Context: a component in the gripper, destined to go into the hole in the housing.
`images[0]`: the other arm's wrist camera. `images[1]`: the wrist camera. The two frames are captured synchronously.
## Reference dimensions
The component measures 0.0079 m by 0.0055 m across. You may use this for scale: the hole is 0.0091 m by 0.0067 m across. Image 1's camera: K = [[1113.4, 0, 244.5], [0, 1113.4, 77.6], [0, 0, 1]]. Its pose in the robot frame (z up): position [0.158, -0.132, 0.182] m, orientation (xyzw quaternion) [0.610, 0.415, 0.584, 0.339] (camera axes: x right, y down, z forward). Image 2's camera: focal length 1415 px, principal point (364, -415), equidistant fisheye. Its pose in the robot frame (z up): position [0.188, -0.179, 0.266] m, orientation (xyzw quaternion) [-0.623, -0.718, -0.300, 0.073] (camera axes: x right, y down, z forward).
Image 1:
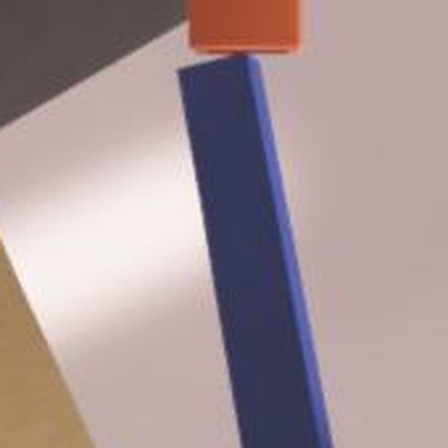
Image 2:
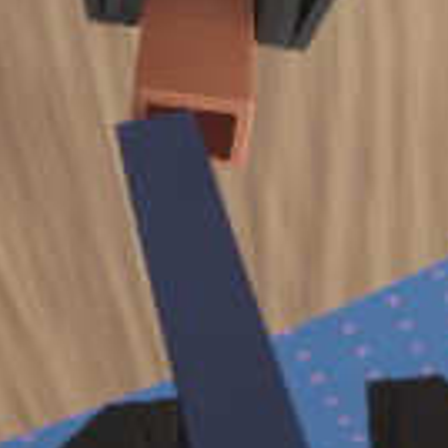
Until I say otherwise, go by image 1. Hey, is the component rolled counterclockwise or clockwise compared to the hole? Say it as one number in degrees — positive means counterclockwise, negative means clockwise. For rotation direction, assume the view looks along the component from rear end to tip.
+13.7
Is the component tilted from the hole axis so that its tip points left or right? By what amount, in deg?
9.8 deg left
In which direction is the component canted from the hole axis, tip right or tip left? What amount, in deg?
9.8 deg left
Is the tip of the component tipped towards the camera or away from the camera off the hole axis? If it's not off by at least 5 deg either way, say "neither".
away
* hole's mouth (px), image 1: (246, 51)
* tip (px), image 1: (218, 65)
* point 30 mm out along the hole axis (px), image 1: (248, 329)
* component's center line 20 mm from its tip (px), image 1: (251, 247)
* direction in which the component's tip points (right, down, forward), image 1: [-0.18, -0.95, 0.26]
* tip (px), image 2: (157, 139)
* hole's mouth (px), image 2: (189, 132)
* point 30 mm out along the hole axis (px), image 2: (175, 365)
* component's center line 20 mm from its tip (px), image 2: (190, 256)
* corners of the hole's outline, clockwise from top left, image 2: (146, 102), (238, 113), (230, 160), (141, 150)
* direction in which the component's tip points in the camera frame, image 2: [-0.27, -0.16, 0.95]
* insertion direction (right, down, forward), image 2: [-0.06, -0.35, 0.94]
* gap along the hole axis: 1.5 mm
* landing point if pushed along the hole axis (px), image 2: (158, 129)
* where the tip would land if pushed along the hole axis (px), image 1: (218, 52)
